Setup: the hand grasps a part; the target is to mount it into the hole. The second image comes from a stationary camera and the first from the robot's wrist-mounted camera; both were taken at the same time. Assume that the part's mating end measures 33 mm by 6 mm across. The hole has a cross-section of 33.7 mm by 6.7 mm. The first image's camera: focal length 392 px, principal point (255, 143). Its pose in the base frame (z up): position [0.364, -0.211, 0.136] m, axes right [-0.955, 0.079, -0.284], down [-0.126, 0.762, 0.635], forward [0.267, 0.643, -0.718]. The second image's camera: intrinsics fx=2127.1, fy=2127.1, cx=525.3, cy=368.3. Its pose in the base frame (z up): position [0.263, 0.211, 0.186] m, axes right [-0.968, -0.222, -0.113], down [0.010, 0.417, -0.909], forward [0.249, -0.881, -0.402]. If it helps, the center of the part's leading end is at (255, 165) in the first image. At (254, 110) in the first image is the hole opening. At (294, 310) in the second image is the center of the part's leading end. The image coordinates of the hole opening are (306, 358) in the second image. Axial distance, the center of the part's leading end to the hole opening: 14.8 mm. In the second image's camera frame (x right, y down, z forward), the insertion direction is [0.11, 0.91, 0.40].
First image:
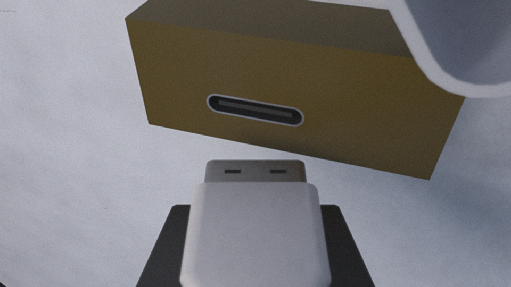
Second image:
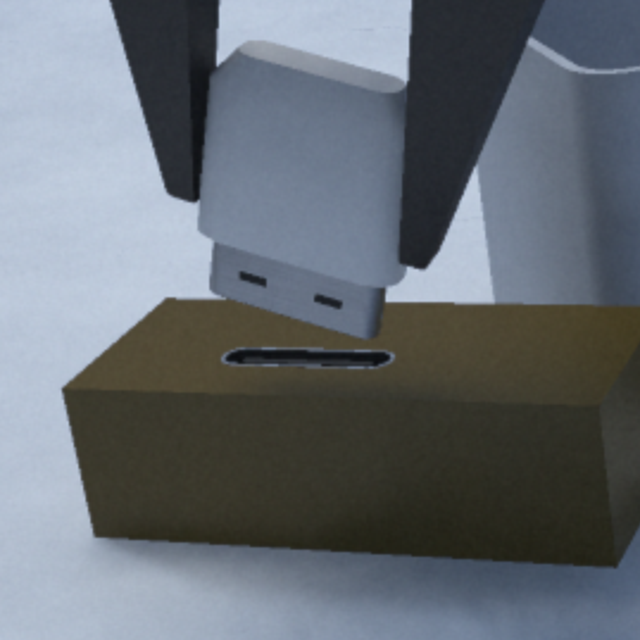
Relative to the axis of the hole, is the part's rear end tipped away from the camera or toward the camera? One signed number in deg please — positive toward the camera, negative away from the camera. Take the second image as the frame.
9
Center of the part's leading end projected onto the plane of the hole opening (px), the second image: (306, 384)
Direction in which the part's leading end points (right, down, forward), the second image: [-0.15, 0.85, 0.50]
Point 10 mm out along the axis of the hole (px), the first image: (245, 127)
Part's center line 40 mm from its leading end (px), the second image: (317, 107)

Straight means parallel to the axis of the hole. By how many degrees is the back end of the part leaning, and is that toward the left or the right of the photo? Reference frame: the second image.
14°, toward the right.

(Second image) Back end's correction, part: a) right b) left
b

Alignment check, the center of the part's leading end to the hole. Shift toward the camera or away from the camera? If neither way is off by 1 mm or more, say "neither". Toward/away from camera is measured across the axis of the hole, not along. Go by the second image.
Away

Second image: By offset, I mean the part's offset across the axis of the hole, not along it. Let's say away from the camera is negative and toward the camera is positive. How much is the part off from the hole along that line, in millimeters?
+12.5 mm
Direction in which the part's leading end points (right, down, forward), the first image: [0.00, -0.68, 0.73]

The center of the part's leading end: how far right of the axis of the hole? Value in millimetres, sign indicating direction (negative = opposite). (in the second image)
-0.8

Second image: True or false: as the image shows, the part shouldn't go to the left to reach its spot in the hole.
True
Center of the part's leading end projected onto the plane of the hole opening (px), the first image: (267, 137)

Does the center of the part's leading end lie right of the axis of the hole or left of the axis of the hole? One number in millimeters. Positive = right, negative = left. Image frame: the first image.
8.3
